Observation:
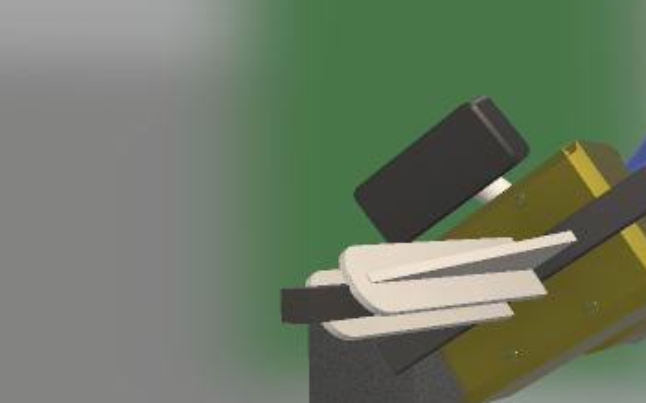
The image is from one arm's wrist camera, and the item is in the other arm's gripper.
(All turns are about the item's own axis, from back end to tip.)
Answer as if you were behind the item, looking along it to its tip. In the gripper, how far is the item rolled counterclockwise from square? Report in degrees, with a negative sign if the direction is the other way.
31
